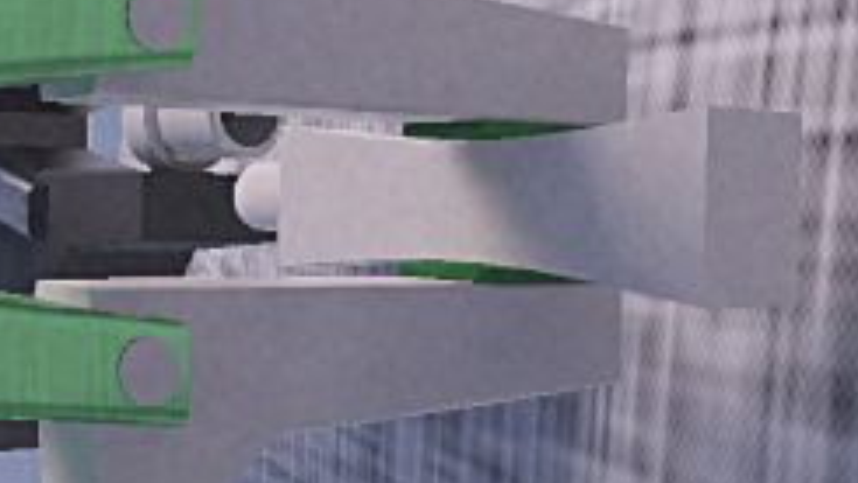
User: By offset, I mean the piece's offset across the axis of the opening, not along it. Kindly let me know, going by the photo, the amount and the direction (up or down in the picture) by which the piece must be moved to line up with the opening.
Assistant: Up, 9.0 mm

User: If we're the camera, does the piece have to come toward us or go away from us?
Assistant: away from us

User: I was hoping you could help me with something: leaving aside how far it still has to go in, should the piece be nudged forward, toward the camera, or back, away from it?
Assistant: back

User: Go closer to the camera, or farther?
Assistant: Farther.

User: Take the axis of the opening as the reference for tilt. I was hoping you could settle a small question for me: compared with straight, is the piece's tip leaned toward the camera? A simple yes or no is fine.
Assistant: No
